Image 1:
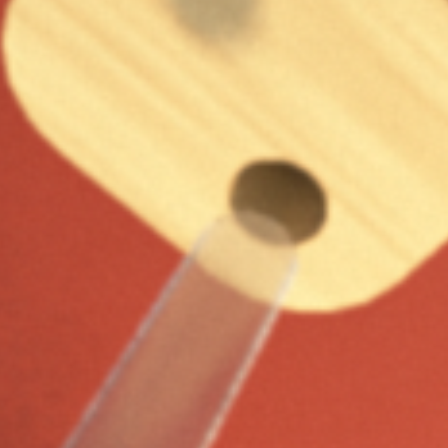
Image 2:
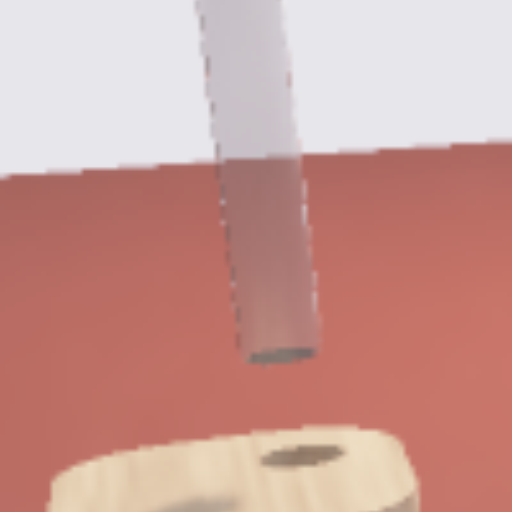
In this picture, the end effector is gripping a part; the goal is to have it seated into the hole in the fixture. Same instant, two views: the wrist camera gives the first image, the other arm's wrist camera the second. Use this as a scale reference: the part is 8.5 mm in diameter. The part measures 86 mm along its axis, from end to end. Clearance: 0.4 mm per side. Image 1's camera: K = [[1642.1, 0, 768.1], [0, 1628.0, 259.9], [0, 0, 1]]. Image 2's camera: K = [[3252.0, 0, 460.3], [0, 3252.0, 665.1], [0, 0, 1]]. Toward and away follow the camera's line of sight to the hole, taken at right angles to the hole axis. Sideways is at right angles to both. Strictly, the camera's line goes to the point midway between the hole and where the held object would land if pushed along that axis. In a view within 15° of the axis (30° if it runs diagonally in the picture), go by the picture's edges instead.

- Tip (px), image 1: [250, 251]
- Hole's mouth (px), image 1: [278, 203]
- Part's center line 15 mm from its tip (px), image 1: [199, 341]
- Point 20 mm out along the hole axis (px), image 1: [215, 312]
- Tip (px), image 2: [281, 356]
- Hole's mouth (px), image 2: [301, 456]
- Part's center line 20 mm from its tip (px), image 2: [258, 163]
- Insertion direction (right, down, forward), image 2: [0.10, 0.95, 0.30]
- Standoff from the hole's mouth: 10.8 mm
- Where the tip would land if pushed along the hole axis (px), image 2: [293, 457]
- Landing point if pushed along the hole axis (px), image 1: [282, 196]
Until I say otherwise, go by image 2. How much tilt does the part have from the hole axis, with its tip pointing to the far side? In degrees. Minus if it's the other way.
0.0
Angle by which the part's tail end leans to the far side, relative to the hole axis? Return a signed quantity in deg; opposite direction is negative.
0.0
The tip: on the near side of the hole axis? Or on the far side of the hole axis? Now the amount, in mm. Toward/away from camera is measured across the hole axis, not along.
0.2 mm to the near side
